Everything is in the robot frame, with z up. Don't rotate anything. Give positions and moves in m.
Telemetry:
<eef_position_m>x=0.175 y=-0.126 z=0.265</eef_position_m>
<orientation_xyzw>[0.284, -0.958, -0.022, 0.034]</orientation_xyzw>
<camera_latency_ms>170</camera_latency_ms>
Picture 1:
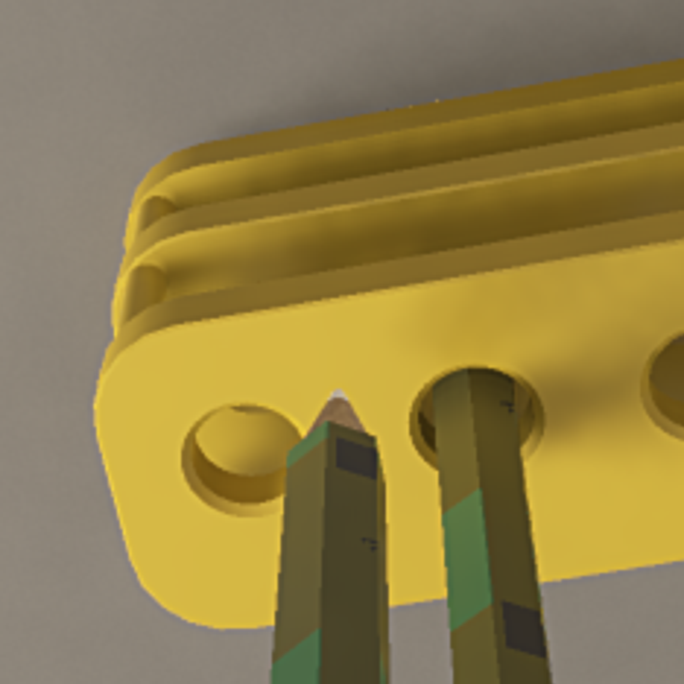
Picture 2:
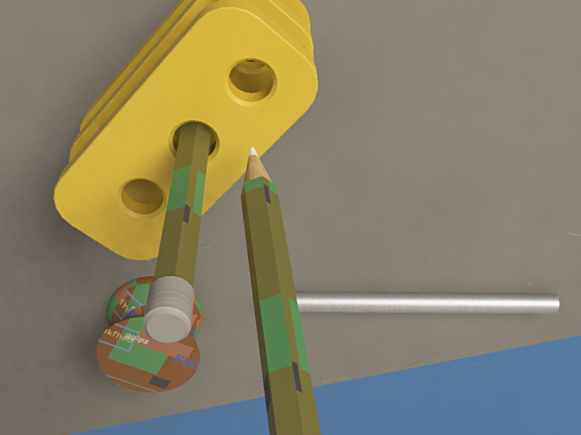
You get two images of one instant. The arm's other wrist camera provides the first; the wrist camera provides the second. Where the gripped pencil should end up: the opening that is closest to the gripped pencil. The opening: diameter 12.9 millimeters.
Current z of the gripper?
0.265

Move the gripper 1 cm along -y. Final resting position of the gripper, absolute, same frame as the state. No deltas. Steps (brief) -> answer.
Now at x=0.175 y=-0.126 z=0.265
Move by x=0.000 y=-0.010 z=0.000
x: 0.175 + 0.000 = 0.175
y: -0.126 - 0.010 = -0.136
z: 0.265 + 0.000 = 0.265
Answer: x=0.175 y=-0.136 z=0.265
